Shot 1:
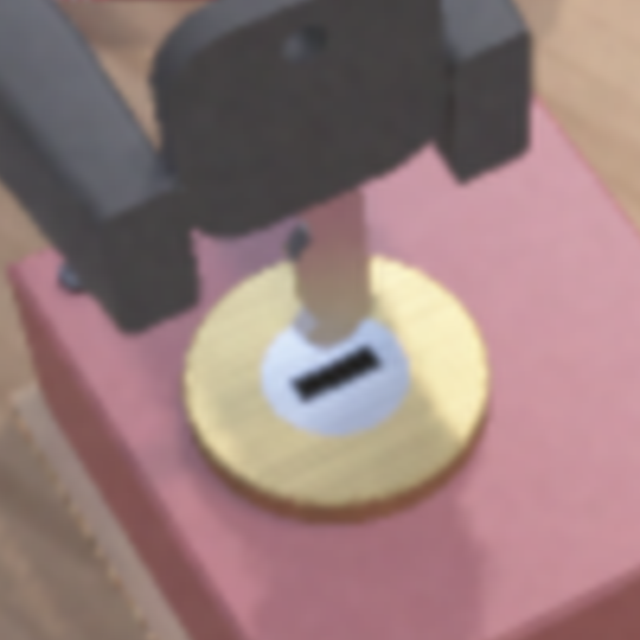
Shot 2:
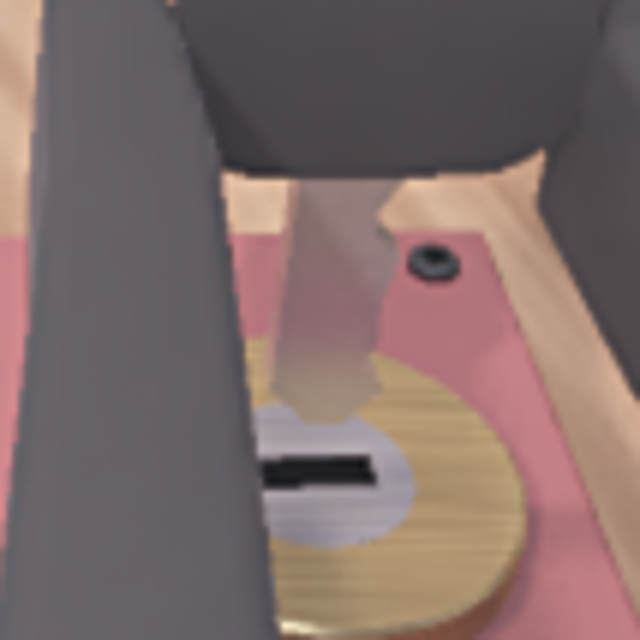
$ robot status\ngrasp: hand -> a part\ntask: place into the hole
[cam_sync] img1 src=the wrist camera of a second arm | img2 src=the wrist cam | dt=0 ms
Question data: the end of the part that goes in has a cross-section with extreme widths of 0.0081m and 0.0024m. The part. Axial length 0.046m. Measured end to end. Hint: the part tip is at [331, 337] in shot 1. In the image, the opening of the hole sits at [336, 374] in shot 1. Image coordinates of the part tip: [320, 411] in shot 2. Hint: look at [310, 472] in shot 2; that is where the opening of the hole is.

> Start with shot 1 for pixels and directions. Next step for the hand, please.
It's lined up and straight, so push it straight in.
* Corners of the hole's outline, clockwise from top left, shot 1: [287, 381], [369, 343], [385, 366], [303, 405]
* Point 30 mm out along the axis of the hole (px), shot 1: [311, 170]
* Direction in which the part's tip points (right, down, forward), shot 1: [-0.05, 0.46, 0.88]
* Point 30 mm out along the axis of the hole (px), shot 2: [367, 126]
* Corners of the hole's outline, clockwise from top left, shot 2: [242, 456], [369, 455], [379, 488], [250, 490]
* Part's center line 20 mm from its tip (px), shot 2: [357, 179]
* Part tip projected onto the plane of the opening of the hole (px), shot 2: [310, 473]
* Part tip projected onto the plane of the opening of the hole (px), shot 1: [336, 373]
